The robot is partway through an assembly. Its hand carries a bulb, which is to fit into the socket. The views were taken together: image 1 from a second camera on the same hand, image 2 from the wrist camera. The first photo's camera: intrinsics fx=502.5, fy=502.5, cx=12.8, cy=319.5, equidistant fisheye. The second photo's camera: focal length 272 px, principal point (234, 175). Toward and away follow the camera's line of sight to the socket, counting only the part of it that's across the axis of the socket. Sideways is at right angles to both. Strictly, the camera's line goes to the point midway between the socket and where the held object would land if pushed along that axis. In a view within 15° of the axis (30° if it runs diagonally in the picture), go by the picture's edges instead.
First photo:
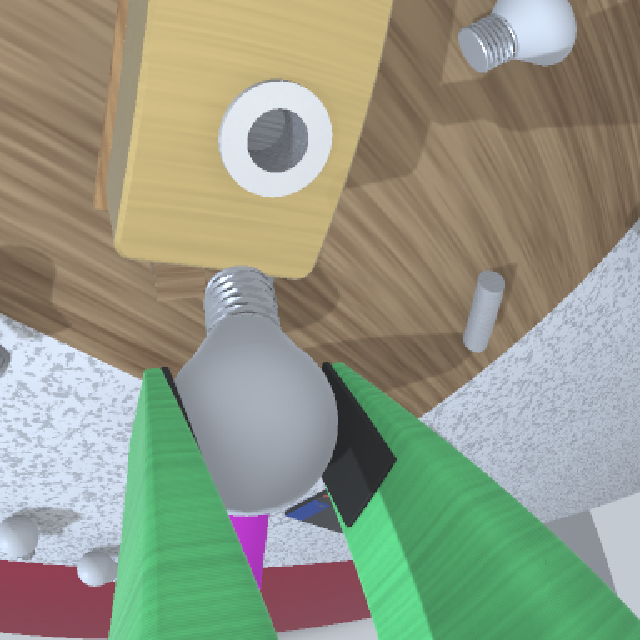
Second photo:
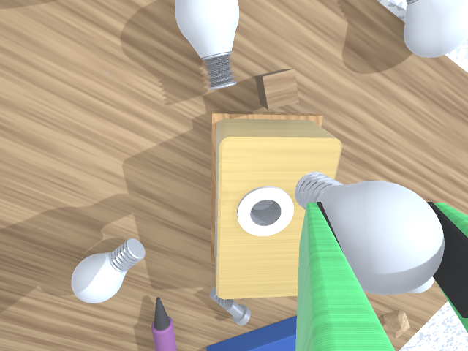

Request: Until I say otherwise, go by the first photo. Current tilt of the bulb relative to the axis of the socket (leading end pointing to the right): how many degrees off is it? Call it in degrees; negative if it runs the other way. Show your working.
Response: Leading end at (239, 292)
30 mm back along its center line: (249, 422)
If it were straight, that would be at (286, 412)
The difference has a component of 36.6 px to the left
At about 6.49 px/mm, that's 36.6 / 6.49 = 5.6 mm
Its back end leans asin(5.6 / 30) = 11° that way, so its leading end points to the right
So: 11

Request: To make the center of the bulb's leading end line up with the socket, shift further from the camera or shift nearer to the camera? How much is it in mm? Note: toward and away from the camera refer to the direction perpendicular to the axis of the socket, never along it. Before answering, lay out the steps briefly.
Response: The first photo: leading end at (239, 292), socket at (278, 141)
The second photo: leading end at (311, 189), socket at (265, 213)
Let g be the gap along the axis, d the offset away from the first photo's camera, and s the offset to the right in the first photo
s ≈ -24.6 mm
In the first photo it looks 13.7 mm out along the axis: 0.48 g + 0.85 d + 0.2 s = 13.7
In the second photo it looks -2.5 mm out along the axis: 0.58 g - 0.73 d + 0.37 s = -2.5
Solving: g = 22.8 mm, d = 9.0 mm
So: Nearer, 9.0 mm

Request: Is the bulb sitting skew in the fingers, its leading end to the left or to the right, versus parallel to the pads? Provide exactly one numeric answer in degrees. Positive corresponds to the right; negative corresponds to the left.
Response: 15
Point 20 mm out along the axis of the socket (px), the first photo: (317, 179)
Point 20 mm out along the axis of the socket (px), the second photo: (275, 241)
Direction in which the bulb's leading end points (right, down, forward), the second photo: [-0.26, -0.32, 0.91]
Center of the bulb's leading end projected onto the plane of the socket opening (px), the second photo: (293, 164)
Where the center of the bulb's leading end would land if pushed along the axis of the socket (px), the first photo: (212, 234)

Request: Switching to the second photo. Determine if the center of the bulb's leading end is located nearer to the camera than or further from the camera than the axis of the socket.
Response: Nearer

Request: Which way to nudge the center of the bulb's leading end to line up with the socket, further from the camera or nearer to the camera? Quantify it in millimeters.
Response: Further, 16.5 mm
